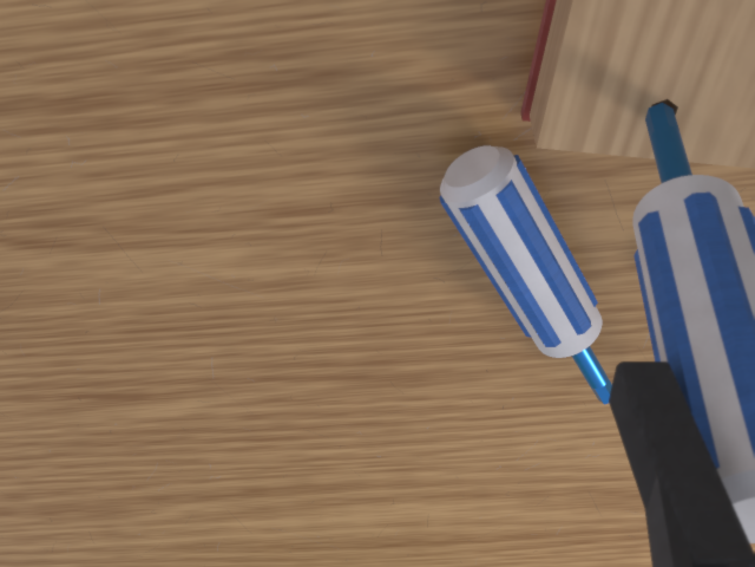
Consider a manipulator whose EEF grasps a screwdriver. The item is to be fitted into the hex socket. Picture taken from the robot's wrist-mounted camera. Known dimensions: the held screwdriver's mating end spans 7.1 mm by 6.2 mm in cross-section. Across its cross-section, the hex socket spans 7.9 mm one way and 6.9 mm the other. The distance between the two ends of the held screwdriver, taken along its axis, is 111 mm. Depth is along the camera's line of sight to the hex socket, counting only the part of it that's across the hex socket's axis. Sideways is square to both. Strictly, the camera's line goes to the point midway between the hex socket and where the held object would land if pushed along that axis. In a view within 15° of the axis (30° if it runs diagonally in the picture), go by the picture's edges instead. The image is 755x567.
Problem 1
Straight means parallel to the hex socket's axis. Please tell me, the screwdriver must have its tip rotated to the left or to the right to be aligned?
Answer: To the left.
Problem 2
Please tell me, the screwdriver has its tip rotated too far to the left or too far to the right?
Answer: Too far to the right.
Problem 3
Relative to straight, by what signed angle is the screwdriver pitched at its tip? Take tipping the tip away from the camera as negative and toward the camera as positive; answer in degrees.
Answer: +5°
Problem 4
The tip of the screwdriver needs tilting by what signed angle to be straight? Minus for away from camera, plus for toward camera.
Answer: -5°
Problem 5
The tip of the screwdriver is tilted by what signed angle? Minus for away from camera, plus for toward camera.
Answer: +5°
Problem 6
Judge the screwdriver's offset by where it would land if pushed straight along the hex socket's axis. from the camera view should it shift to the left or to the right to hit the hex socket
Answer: to the right
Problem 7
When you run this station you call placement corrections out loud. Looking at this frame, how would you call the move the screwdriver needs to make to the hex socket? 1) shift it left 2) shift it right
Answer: 2
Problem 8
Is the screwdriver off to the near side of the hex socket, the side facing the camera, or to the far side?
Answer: near
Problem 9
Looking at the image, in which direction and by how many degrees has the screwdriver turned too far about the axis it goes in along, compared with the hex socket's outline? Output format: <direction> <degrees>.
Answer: counterclockwise 5
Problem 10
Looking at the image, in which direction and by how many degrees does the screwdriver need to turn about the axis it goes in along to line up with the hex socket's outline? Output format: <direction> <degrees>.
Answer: clockwise 5
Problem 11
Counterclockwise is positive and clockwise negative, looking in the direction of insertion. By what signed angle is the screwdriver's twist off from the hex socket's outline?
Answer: +5°
